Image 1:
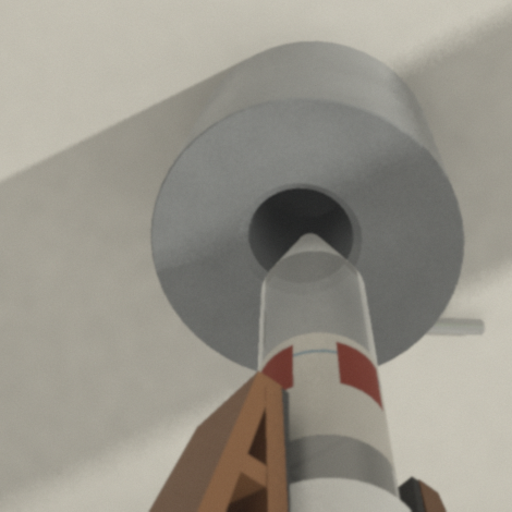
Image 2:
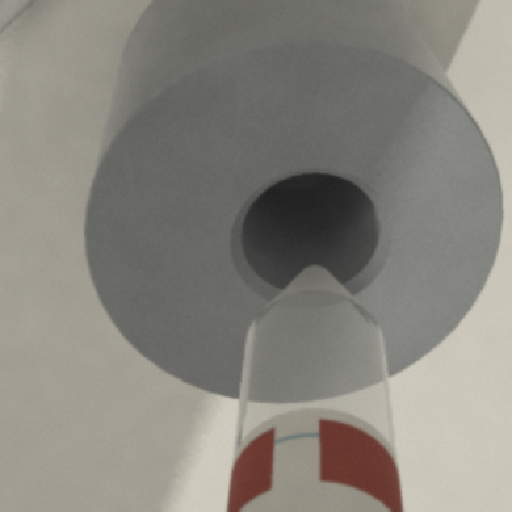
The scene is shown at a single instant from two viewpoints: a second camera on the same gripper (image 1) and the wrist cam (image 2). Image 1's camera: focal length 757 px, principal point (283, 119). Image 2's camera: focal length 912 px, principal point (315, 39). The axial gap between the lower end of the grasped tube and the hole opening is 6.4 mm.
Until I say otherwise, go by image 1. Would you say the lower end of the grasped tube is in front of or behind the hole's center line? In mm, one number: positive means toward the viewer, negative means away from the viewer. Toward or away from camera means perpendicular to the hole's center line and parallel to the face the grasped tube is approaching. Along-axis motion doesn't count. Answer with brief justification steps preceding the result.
Image 1: tip at (310, 243), hole at (300, 240)
Image 2: tip at (315, 278), hole at (312, 240)
Let g be the gap along the axis, d the offset away from image 1's camera, and s the offset to the right in image 1
s ≈ 2.4 mm
In image 1 it looks 0.5 mm out along the axis: 0.45 g + 0.89 d - 0.01 s = 0.5
In image 2 it looks 6.4 mm out along the axis: 0.55 g - 0.73 d + 0.4 s = 6.4
Solving: g = 6.4 mm, d = -2.6 mm
Final answer: 2.6
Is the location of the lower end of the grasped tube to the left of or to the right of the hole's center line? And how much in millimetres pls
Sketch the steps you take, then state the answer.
Tip at (310, 243), hole at (300, 240)
Gap along the axis ≈ 6.4 mm
Pushed straight in, it lands at (310, 231)
Its miss has a component of 9.9 px to the right
Scale that way ≈ 4.19 px/mm
Offset = 9.9 / 4.19 = 2.4 mm
Final answer: Right, 2.4 mm
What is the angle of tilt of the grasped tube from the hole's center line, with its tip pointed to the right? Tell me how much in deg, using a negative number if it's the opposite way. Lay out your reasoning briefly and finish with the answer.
Tip at (310, 243)
50 mm back along its center line: (319, 405)
If it were straight, that would be at (301, 381)
The difference has a component of 20.4 px to the right
At about 5.95 px/mm, that's 20.4 / 5.95 = 3.4 mm
Its tail end leans asin(3.4 / 50) = 4° that way, so its tip points to the left
Final answer: -4
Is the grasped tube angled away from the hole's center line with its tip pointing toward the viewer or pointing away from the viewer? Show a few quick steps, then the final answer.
Tip at (310, 243)
50 mm back along its center line: (319, 405)
If it were straight, that would be at (301, 381)
The difference has a component of 23.1 px away from the viewer
At about 4.99 px/mm, that's 23.1 / 4.99 = 4.6 mm
Its tail end leans asin(4.6 / 50) = 5° that way, so its tip points toward the viewer
Final answer: Toward
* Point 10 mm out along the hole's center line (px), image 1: (298, 260)
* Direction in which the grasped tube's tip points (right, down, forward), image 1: [0.00, -0.40, 0.92]
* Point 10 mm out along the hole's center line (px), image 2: (318, 273)
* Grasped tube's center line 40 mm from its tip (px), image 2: (314, 450)
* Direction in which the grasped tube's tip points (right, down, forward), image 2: [0.00, -0.32, 0.95]
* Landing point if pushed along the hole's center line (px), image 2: (311, 257)
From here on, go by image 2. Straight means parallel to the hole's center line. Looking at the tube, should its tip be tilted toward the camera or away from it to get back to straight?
toward
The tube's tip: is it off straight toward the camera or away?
Away, by 3°.
